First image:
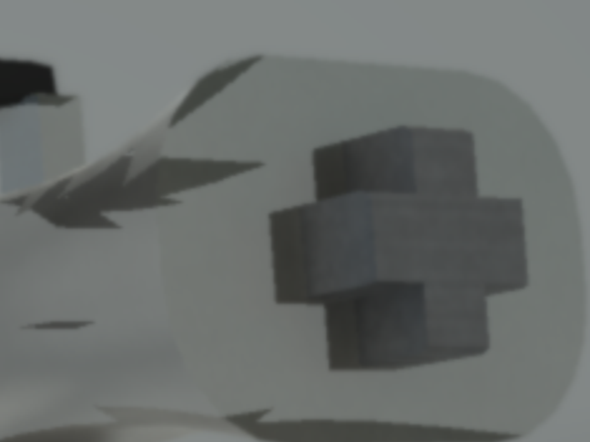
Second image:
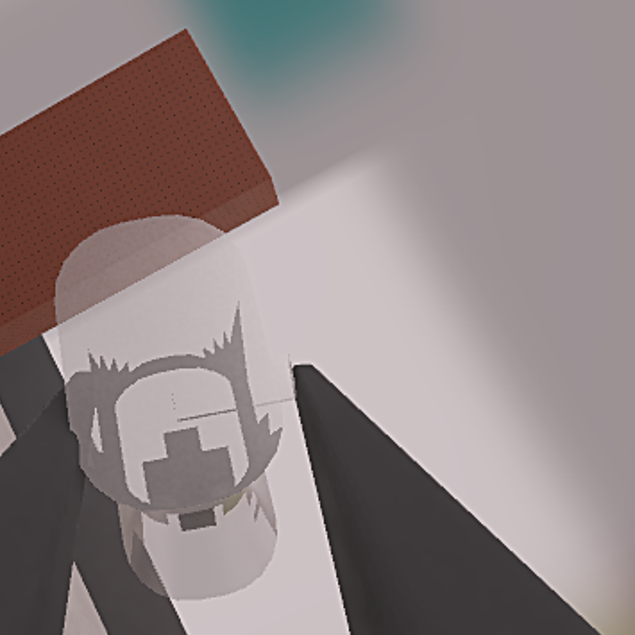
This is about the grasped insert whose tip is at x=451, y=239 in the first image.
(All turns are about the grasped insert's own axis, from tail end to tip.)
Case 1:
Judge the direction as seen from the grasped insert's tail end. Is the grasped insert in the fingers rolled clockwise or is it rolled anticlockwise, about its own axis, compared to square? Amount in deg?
Anticlockwise, 9°
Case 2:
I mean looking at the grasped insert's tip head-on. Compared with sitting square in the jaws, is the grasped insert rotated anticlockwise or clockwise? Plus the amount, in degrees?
Clockwise, 9°
